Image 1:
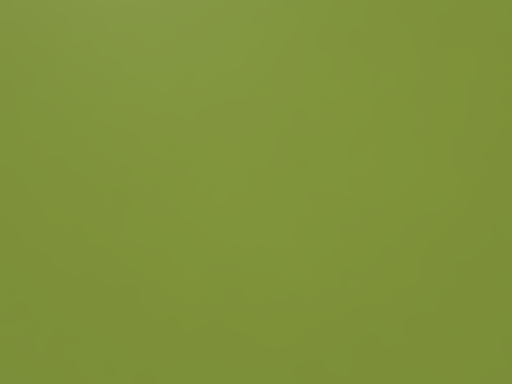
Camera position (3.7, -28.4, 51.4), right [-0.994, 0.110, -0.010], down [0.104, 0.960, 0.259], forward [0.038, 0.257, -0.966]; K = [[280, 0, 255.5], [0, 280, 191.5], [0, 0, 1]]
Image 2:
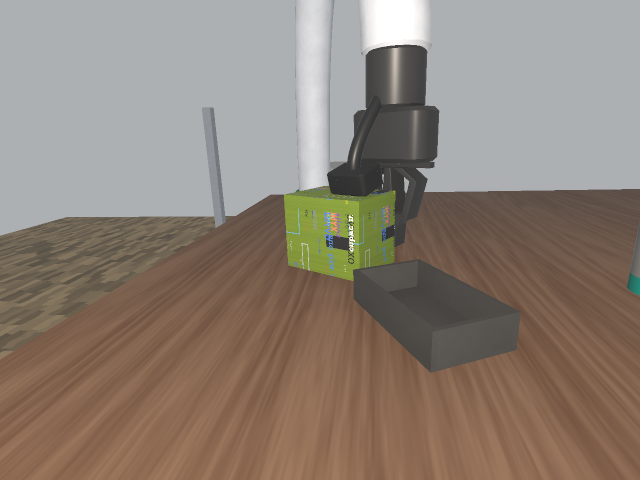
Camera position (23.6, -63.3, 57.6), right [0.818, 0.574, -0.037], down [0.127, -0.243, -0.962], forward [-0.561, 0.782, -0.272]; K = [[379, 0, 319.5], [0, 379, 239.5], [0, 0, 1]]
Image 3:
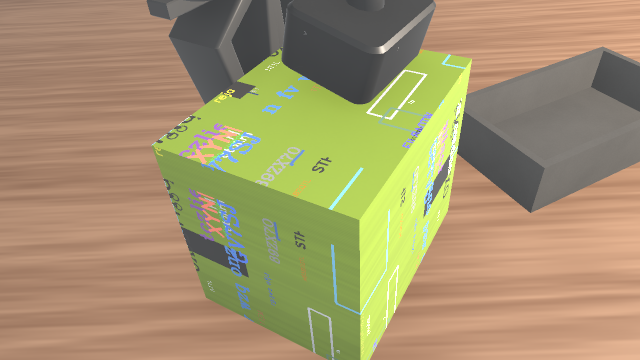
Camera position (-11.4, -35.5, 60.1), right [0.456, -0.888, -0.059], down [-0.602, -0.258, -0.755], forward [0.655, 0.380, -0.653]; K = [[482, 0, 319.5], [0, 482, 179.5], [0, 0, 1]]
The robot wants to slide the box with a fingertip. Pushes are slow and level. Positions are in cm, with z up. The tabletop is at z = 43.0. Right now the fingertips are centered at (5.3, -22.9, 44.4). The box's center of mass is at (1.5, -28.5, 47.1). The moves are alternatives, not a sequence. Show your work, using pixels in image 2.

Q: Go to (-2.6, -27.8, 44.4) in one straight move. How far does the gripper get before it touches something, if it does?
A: Path of the gripper's tip: (392, 243) to (315, 245)
Height above the table: 1.4 cm to 1.4 cm
After 0.9 cm, a finger hits the box at (394, 216).
Answer: About 0.9 cm

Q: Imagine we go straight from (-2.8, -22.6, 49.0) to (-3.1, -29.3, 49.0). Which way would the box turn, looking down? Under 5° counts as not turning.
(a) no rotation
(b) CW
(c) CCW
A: Center of mass: (340, 229)
Path: (335, 201) to (302, 210)
Looking along the push, its line passes 4.6 cm right of the center of mass.
Pushing on the right turns it counterclockwise.
Answer: c
